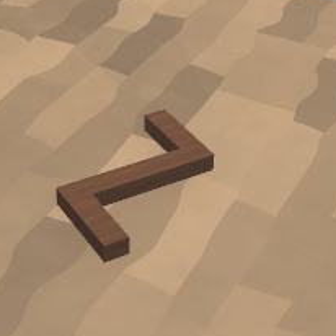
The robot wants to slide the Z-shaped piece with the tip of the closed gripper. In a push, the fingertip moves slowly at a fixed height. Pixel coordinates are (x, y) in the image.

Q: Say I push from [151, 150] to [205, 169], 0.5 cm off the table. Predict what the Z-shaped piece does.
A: It slides, and turns clockwise by about 20° (seen from above).
